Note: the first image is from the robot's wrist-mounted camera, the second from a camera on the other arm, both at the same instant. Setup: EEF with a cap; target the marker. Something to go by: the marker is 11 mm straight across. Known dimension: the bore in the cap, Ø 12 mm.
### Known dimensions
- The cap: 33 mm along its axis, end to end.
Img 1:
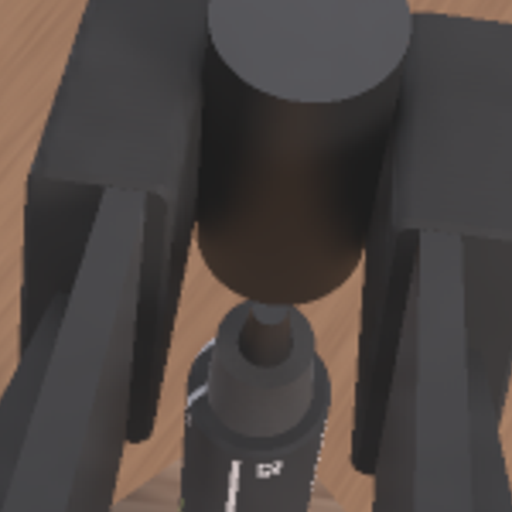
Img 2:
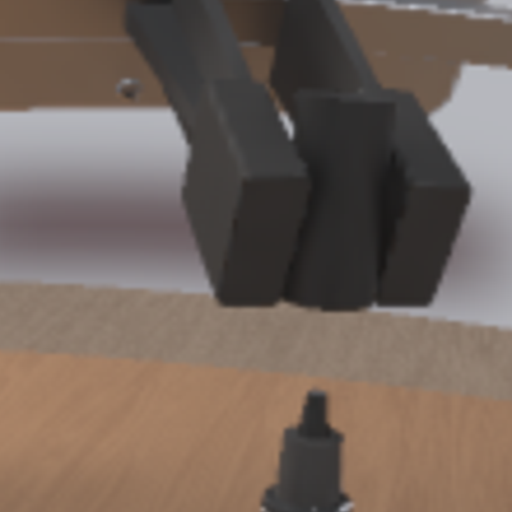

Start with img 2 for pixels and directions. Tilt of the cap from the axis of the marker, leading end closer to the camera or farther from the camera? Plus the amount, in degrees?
0°

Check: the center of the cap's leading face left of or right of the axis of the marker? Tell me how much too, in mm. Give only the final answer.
0.0 mm

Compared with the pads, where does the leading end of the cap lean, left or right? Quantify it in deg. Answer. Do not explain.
0°
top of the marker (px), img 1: (270, 309)
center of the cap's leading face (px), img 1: (280, 231)
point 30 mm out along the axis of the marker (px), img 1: (292, 145)
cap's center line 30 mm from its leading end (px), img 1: (306, 38)
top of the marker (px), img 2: (317, 392)
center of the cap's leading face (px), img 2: (326, 300)
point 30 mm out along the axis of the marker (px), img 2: (335, 211)
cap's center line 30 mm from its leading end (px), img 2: (345, 113)
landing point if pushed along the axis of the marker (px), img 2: (317, 392)
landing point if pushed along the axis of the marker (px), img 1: (270, 309)
